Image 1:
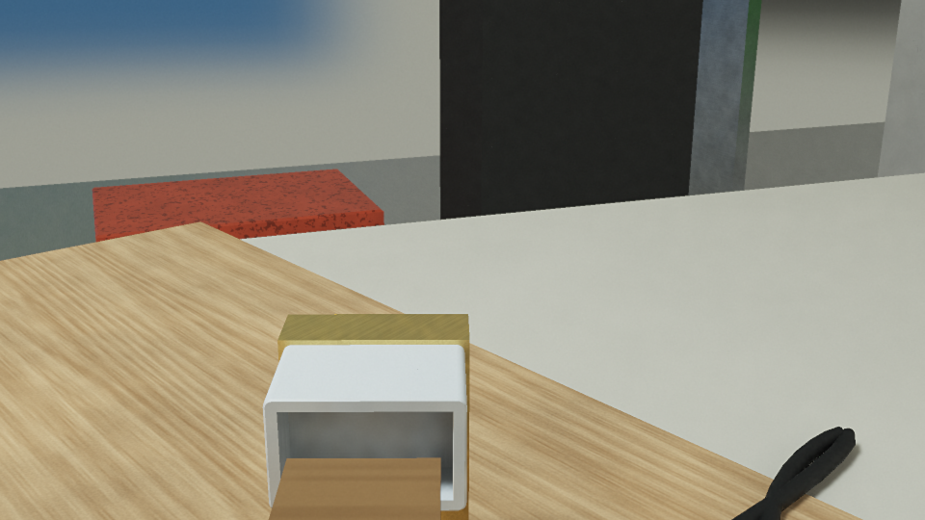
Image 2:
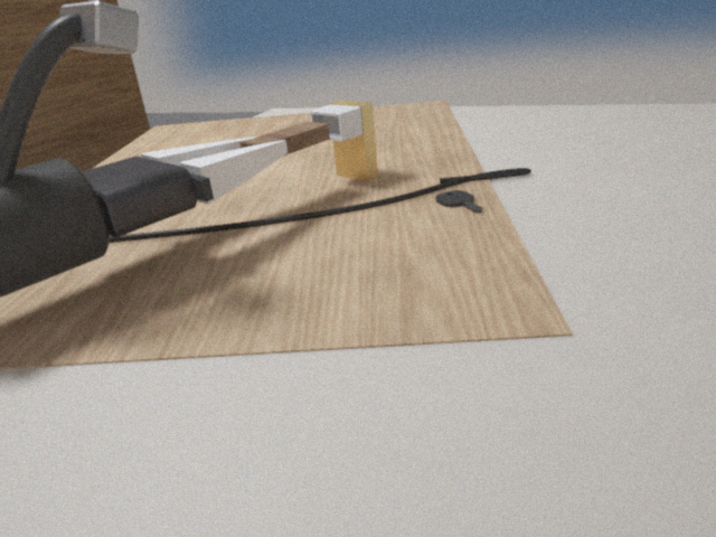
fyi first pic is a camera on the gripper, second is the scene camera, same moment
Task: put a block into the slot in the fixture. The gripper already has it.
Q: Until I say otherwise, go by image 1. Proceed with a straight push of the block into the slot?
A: Yes. It's lined up and straight, so slide it straight in.

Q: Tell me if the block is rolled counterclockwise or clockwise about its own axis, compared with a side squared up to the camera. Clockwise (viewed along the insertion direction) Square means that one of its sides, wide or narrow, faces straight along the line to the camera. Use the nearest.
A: Counterclockwise
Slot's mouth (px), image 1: [366, 456]
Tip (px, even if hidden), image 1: [365, 489]
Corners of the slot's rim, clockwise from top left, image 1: [276, 412], [453, 411], [453, 500], [281, 500]
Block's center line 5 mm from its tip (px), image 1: [362, 505]
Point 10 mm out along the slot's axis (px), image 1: [361, 485]
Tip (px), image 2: [318, 130]
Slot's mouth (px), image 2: [326, 126]
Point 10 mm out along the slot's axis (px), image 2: [317, 129]
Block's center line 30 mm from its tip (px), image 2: [291, 139]
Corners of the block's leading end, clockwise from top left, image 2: [306, 121], [328, 124], [330, 138], [308, 135]
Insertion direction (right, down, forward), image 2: [0.66, -0.39, 0.64]
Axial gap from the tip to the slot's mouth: 9.7 mm
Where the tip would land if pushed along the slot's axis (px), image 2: [326, 127]
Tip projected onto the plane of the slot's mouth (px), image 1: [369, 461]
